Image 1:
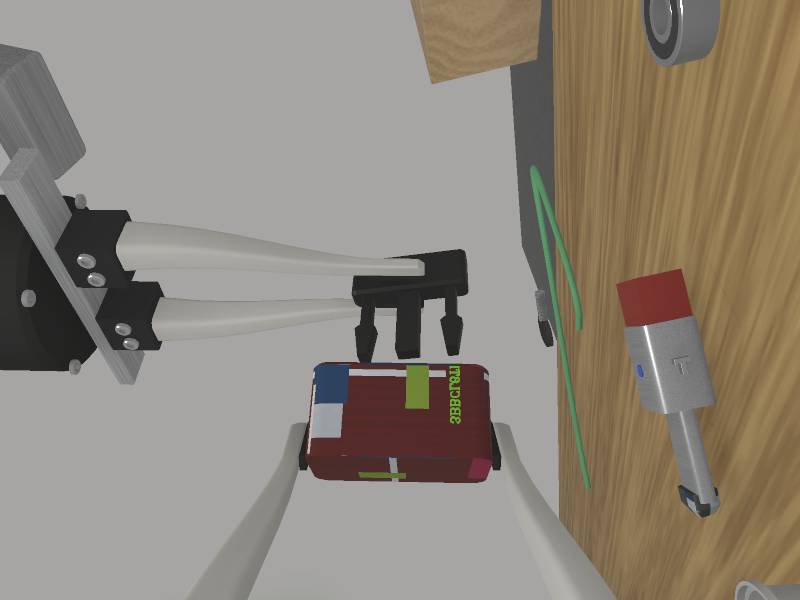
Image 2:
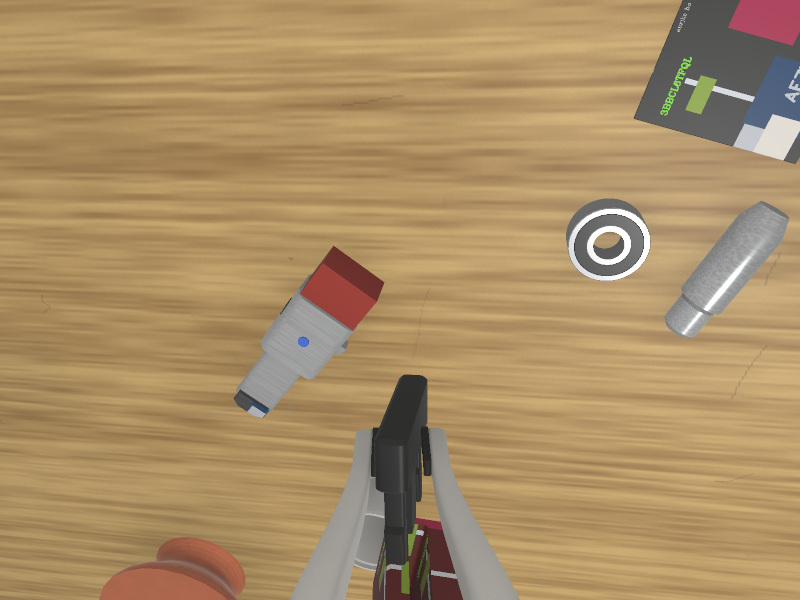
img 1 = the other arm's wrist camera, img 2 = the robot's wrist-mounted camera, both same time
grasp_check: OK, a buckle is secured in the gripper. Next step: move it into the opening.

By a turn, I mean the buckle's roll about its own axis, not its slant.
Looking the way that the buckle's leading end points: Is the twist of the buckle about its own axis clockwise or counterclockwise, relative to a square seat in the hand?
Clockwise
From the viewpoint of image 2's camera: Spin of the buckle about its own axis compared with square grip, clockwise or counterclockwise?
Clockwise
